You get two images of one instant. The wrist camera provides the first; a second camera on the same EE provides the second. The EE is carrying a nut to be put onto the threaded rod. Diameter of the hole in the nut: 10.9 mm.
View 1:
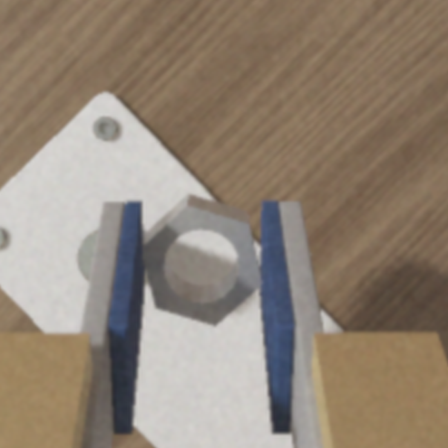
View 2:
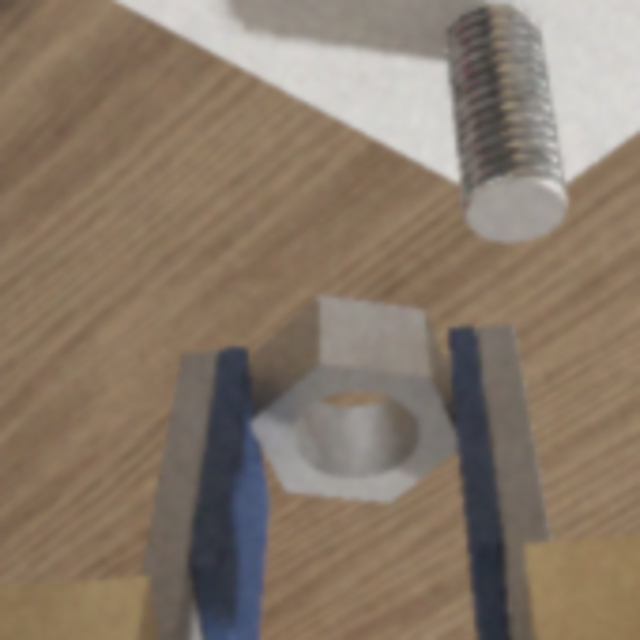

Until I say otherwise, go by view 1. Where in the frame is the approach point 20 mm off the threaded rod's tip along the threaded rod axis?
(92, 270)
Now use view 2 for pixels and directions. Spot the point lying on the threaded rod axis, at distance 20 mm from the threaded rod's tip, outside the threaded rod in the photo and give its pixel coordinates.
(540, 394)
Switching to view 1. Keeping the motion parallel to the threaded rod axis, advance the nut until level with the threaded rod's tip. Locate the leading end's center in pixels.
(202, 244)
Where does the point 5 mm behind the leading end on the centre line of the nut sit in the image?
(201, 260)
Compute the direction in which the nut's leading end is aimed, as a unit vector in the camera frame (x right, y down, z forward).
[0.01, -0.16, 0.99]
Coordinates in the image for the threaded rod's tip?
(105, 258)
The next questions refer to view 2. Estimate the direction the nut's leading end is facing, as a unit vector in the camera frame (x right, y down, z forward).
[-0.04, -0.65, 0.76]
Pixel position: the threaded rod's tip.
(516, 212)
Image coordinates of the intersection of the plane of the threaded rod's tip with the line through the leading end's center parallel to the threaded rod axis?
(346, 243)
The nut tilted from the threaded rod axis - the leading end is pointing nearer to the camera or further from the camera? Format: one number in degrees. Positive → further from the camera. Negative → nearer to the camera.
11
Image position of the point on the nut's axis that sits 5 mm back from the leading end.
(355, 406)
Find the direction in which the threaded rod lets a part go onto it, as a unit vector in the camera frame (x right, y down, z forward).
[-0.05, -0.78, 0.62]
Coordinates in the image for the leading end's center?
(353, 365)
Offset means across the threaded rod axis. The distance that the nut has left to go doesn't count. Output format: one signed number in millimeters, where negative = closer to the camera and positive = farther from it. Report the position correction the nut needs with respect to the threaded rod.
-2.3
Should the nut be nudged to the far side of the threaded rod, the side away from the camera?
No
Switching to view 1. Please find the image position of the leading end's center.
(202, 250)
